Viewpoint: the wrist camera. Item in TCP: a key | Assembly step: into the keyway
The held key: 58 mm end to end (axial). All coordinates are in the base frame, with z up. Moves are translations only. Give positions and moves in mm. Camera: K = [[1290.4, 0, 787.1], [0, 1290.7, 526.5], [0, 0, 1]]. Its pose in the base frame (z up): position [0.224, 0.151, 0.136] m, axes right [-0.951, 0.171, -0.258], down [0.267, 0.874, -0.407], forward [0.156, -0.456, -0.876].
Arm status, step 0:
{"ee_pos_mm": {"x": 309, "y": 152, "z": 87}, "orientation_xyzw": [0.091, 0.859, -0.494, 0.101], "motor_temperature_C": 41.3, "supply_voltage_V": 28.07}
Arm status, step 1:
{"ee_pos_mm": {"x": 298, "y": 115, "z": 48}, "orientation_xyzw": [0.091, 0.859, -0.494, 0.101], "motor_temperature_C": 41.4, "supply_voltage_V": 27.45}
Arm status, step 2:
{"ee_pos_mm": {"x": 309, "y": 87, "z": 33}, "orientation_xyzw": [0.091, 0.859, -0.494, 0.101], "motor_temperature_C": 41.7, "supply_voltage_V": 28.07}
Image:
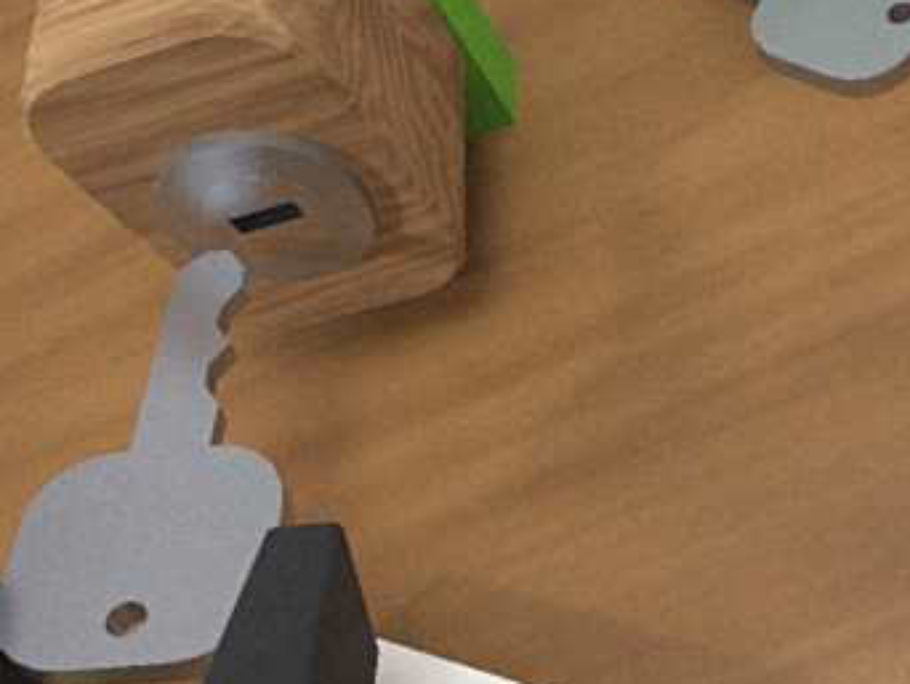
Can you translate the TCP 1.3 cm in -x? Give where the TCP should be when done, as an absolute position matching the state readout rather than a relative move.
{"x": 296, "y": 87, "z": 33}

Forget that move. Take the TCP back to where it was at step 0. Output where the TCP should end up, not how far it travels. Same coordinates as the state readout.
{"x": 309, "y": 152, "z": 87}
